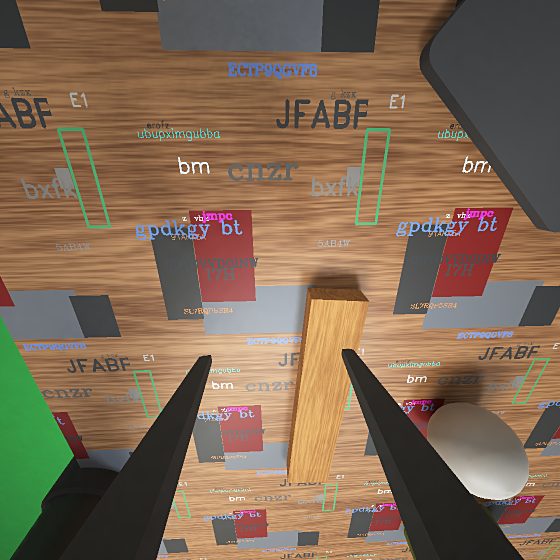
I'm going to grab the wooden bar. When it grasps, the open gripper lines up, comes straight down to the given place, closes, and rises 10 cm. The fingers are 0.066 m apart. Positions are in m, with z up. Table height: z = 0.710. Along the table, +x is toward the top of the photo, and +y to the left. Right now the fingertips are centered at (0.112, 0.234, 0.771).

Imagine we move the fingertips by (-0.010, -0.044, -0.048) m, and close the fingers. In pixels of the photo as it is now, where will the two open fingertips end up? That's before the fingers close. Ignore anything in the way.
(291, 321) and (383, 317)

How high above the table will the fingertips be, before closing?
0.013 m

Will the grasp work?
Yes.

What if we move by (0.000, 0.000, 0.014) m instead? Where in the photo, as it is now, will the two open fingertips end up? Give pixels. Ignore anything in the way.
(204, 379) and (349, 372)

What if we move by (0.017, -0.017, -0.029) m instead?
(249, 300) and (360, 295)
